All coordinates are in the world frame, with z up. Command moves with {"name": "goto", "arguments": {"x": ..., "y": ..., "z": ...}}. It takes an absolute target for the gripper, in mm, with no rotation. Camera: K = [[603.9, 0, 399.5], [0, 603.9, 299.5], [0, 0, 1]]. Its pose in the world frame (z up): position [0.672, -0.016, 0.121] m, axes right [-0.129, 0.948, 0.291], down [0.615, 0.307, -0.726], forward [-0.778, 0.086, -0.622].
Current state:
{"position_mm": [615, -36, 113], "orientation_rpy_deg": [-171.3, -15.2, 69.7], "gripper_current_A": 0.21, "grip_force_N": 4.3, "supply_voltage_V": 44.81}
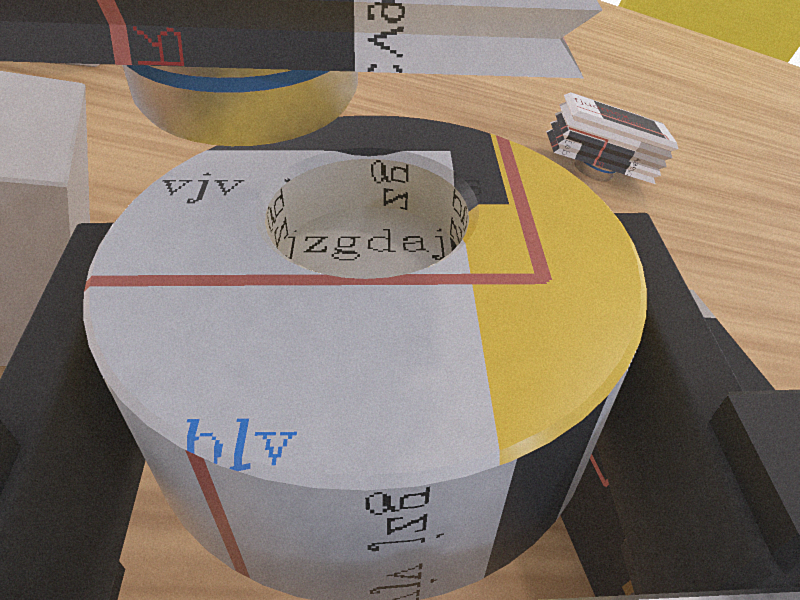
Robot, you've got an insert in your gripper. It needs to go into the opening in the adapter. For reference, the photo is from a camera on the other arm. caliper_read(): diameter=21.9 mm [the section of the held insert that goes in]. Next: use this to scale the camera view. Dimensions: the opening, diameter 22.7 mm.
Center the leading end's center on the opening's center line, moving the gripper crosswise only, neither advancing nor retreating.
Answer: {"name": "goto", "arguments": {"x": 616, "y": -24, "z": 116}}
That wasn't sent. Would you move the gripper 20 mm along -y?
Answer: {"name": "goto", "arguments": {"x": 615, "y": -56, "z": 113}}
